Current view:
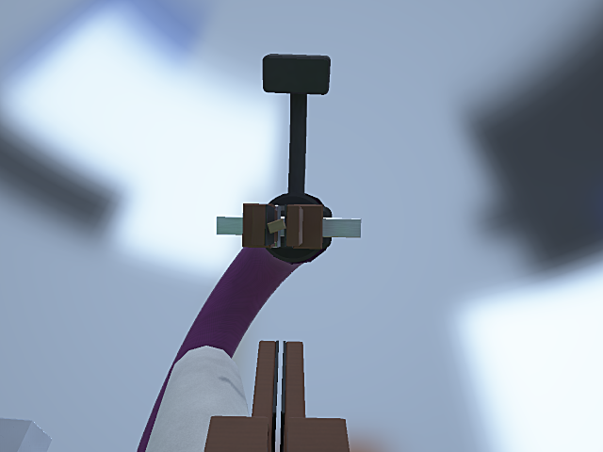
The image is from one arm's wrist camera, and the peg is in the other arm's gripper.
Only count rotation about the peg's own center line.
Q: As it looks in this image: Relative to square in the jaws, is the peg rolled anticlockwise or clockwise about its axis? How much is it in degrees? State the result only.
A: 20.2 deg anticlockwise
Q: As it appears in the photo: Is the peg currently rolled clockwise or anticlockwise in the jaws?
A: anticlockwise
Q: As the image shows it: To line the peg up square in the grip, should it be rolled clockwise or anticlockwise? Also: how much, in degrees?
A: 20.2 deg clockwise
